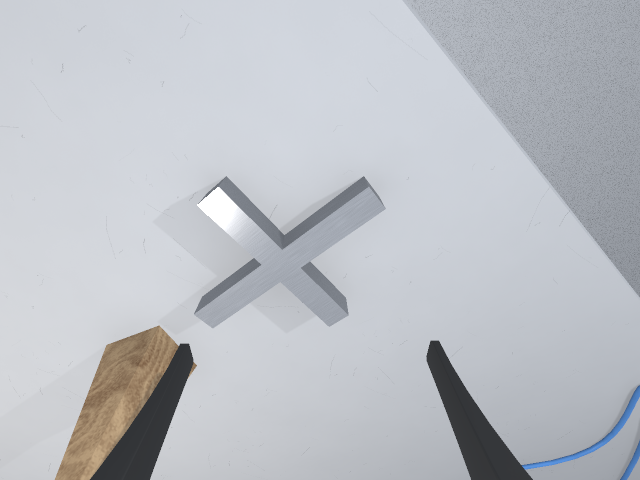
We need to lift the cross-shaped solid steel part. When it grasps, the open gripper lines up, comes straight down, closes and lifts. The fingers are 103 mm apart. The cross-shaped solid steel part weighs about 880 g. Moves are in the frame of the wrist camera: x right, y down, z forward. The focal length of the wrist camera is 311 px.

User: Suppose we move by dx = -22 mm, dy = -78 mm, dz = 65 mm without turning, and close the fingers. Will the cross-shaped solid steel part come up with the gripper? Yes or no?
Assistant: No
